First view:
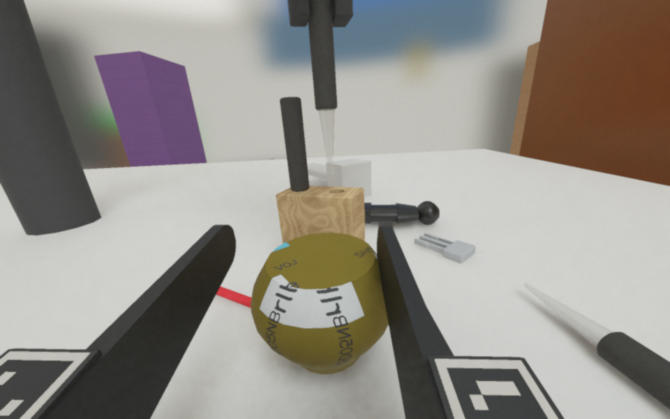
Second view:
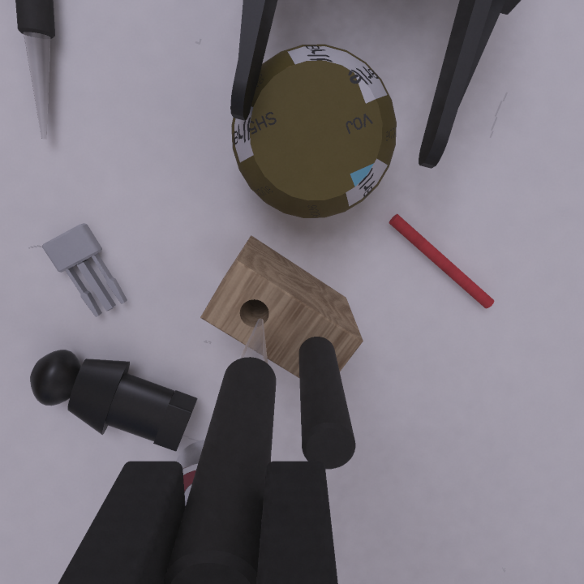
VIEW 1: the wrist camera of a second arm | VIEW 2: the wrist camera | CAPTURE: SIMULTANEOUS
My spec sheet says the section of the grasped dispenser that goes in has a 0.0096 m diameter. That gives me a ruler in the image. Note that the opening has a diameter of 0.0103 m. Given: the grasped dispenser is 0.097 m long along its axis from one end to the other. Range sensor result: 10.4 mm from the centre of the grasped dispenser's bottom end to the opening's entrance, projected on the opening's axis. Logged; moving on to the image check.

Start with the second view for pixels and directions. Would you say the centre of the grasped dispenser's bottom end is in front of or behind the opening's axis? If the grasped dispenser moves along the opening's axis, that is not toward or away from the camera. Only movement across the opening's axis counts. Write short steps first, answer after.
The second view: leading end at (260, 321), opening at (254, 313)
The first view: leading end at (331, 176), opening at (336, 191)
Let g be the gap along the axis, d the offset away from the second view's camera, and s the offset to the right in the second view
s ≈ 2.6 mm
In the second view it looks 2.0 mm out along the axis: 0.33 g + 0.94 d - 0.02 s = 2.0
In the first view it looks 9.7 mm out along the axis: 0.97 g + 0.26 d = 9.7
Solving: g = 10.4 mm, d = -1.5 mm
Answer: In front
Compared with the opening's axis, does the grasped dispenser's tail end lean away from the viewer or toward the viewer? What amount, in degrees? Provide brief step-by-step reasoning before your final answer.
Leading end at (260, 321)
50 mm back along its center line: (246, 402)
If it were straight, that would be at (246, 394)
The difference has a component of 7.4 px away from the viewer
At about 3.93 px/mm, that's 7.4 / 3.93 = 1.9 mm
Its tail end leans asin(1.9 / 50) = 2° that way, so its leading end points toward the viewer
Answer: Away, 2°
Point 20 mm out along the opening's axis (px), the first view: (334, 160)
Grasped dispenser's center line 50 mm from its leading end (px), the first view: (325, 89)
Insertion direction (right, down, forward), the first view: [0.06, 0.94, 0.33]
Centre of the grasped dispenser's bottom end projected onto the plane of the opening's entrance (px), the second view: (262, 311)
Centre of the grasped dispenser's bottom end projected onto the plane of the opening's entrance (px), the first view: (332, 192)
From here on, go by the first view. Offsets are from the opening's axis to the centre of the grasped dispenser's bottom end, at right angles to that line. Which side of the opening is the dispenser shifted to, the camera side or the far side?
The camera side, 1.4 mm.
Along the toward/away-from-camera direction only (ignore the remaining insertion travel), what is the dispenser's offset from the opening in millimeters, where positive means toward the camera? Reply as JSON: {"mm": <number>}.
{"mm": 1.4}
